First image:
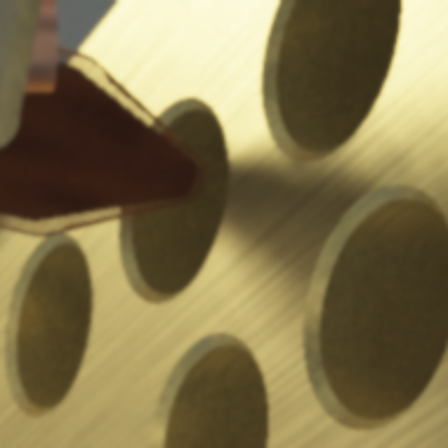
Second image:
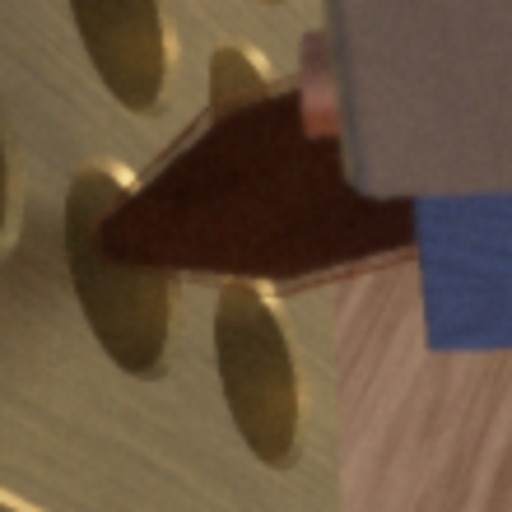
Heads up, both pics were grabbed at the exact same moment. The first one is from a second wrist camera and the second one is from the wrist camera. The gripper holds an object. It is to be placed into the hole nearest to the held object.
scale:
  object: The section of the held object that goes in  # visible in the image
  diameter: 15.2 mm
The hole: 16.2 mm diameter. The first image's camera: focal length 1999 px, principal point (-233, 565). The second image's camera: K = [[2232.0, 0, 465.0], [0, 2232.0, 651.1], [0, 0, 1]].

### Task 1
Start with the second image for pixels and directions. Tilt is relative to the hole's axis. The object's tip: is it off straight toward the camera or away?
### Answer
Away, by 5°.
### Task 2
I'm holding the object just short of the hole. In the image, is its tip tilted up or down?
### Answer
Down
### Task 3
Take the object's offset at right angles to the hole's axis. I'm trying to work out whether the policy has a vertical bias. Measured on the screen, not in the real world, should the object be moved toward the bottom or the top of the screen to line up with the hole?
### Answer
Bottom
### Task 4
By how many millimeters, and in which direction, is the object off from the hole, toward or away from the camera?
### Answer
3 mm toward the camera
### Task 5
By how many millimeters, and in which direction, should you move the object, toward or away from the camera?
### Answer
3 mm away from the camera
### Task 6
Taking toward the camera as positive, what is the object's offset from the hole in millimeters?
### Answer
3 mm
